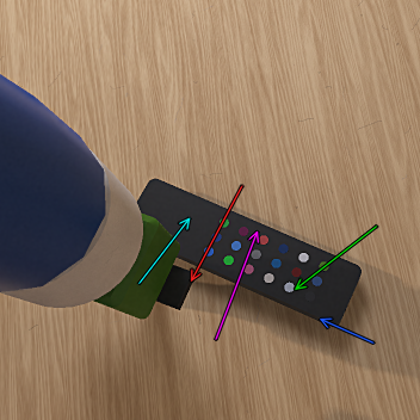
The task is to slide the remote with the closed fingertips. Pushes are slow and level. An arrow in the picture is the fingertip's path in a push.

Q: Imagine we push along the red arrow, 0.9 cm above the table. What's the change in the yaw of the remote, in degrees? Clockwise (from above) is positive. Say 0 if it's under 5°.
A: -40
